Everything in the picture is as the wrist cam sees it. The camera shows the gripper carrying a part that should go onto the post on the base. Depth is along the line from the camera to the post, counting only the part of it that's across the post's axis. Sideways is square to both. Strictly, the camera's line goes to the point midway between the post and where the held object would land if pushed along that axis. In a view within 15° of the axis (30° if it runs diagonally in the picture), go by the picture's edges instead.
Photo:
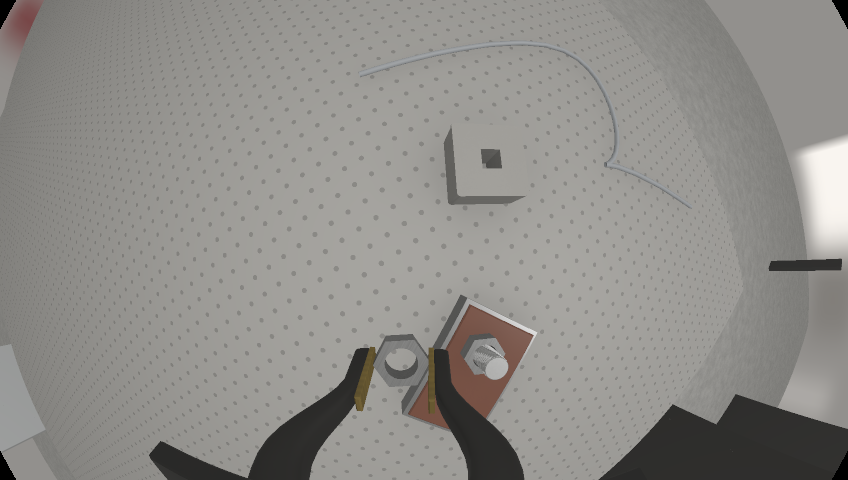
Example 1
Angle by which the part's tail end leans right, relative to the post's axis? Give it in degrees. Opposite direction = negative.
0.7
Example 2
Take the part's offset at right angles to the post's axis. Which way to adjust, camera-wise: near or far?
Far.
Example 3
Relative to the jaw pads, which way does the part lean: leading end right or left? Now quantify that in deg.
7.1 degrees left
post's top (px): (497, 368)
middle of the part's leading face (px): (400, 356)
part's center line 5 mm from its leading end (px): (401, 360)
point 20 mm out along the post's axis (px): (517, 390)
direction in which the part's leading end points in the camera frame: [-0.11, 0.08, 0.99]
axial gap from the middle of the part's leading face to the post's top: 1.1 mm
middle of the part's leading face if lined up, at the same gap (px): (497, 369)
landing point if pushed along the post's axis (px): (400, 355)
